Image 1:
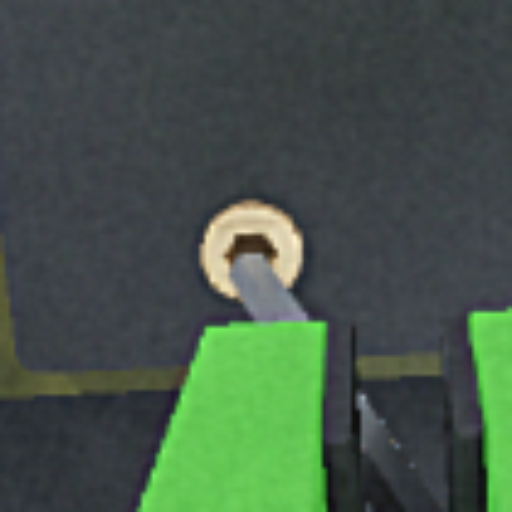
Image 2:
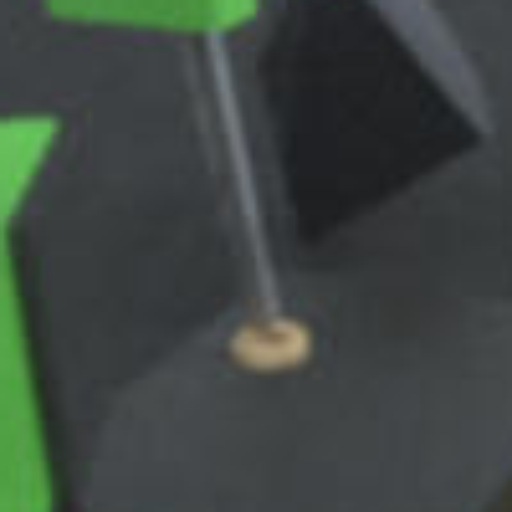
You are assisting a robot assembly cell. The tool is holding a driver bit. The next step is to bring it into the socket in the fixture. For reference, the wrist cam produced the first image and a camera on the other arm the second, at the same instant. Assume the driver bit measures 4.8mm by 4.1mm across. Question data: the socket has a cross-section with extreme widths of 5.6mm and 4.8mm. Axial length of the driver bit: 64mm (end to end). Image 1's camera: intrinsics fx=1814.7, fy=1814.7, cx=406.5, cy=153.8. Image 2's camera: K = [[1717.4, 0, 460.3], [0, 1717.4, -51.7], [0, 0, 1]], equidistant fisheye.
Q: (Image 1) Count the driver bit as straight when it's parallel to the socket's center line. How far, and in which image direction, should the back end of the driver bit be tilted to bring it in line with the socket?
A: 14.1° to the left
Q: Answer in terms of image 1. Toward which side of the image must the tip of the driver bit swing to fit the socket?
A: Right
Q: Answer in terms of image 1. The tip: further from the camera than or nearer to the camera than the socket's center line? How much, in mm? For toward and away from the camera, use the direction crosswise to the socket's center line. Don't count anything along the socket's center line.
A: further, 1.0 mm
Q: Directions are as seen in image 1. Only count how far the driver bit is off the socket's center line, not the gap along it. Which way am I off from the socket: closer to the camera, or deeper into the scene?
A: Deeper into the scene.
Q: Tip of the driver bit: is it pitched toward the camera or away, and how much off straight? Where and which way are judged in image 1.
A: Away, 4.6°
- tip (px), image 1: (250, 272)
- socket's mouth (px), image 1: (251, 257)
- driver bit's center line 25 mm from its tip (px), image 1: (305, 356)
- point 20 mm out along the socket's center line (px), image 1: (238, 329)
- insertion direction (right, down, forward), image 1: [-0.02, -0.28, 0.96]
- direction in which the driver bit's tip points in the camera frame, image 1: [-0.28, -0.24, 0.93]
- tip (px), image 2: (263, 323)
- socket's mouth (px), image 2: (270, 336)
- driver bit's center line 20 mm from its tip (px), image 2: (236, 205)
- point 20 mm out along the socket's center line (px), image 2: (260, 201)
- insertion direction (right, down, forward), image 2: [0.03, 0.97, 0.23]
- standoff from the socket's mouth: 1.9 mm
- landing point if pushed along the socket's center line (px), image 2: (264, 335)
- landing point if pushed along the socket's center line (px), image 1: (251, 266)
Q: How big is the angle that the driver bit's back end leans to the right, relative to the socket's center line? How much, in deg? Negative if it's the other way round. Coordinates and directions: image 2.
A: -6.5
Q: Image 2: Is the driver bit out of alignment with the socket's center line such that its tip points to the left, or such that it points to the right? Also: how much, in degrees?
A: right, 6.5°
